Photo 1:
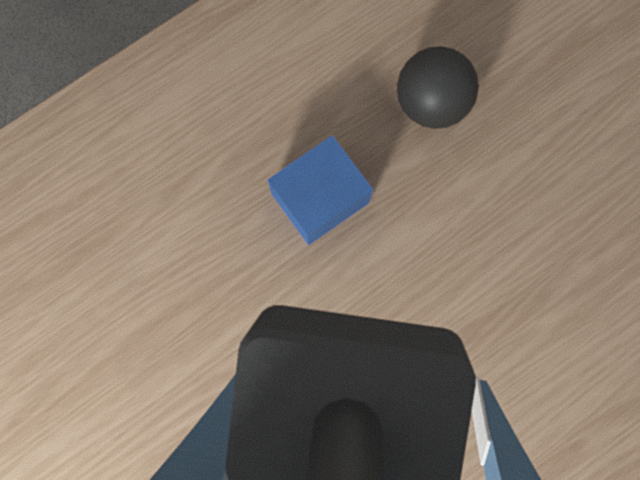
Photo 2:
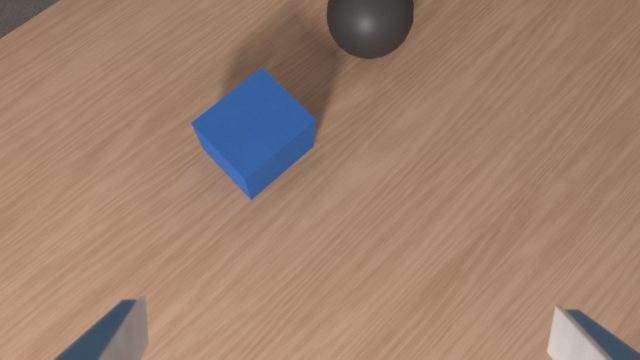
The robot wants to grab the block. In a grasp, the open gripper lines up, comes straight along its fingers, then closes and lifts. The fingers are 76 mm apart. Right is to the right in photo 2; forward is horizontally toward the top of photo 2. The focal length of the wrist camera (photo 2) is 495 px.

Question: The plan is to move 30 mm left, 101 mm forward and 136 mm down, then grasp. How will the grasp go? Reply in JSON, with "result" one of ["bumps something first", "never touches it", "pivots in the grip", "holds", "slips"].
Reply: {"result": "holds"}
